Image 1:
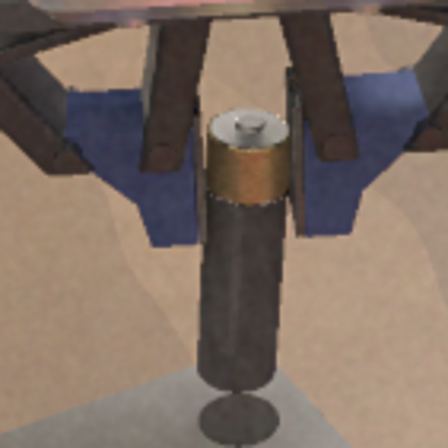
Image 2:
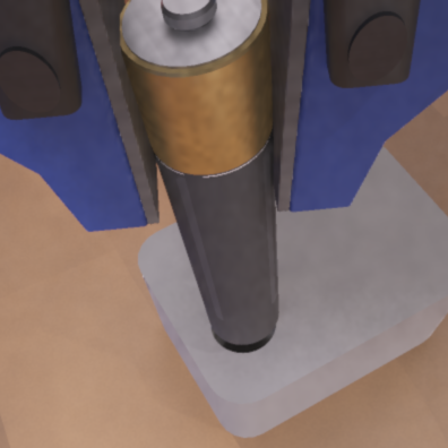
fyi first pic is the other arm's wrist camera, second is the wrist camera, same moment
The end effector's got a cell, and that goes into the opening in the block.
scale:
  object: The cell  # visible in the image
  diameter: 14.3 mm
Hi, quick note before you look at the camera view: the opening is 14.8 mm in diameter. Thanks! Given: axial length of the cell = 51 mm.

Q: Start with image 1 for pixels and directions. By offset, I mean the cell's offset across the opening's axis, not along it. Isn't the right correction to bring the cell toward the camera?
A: Yes
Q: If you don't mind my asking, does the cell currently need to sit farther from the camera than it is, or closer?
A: closer
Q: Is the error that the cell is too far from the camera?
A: Yes
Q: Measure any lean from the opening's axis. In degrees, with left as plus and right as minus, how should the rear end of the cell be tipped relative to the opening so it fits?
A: +3°
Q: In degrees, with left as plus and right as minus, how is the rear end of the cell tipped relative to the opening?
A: -3°
